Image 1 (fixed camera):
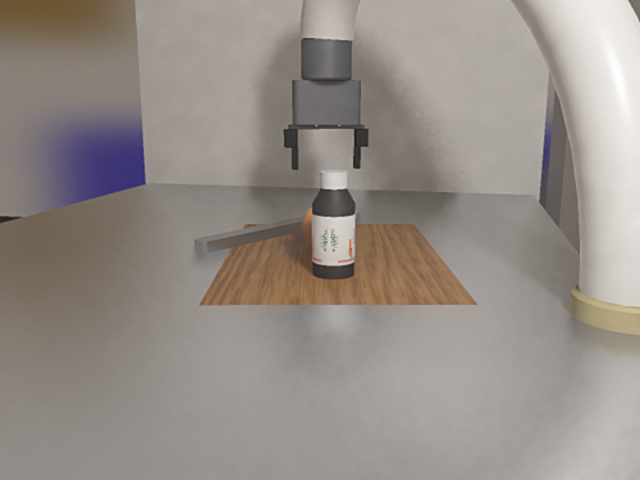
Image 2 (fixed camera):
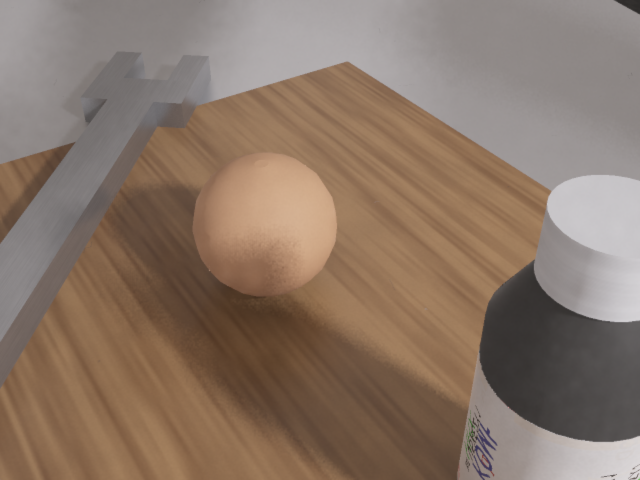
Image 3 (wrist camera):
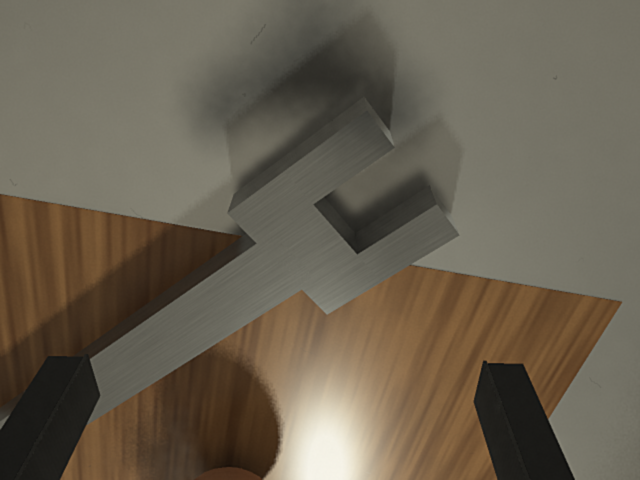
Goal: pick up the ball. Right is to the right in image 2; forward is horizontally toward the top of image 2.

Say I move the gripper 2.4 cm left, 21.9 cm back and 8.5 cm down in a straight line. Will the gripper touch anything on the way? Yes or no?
Yes
